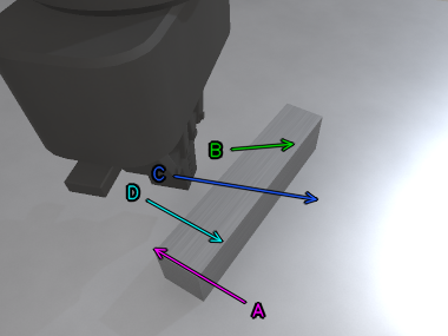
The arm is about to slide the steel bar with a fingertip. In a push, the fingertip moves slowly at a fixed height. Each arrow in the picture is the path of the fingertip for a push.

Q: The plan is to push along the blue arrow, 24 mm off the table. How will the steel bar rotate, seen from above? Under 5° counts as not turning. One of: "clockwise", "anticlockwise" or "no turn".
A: anticlockwise
